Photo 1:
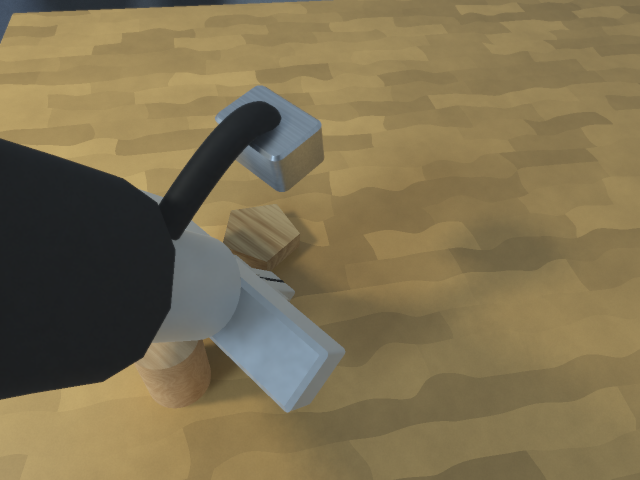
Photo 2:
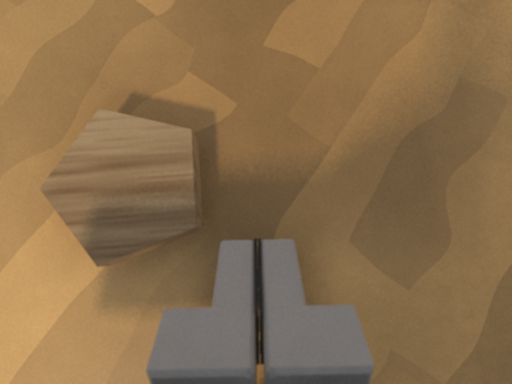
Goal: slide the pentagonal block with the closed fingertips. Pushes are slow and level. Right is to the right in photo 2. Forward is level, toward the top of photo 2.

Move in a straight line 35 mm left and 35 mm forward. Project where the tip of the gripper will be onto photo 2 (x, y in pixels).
(159, 160)

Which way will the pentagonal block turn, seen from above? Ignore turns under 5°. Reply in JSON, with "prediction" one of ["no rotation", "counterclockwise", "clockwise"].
{"prediction": "counterclockwise"}

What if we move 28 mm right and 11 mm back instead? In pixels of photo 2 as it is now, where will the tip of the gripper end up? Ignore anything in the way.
(343, 299)

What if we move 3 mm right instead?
(265, 263)

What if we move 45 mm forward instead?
(257, 134)
